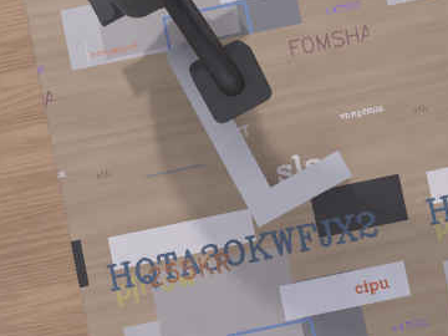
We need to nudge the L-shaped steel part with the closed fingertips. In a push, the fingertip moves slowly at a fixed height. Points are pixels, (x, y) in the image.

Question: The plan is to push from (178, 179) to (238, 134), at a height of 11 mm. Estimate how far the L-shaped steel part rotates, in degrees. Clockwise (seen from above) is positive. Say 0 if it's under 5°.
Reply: 14
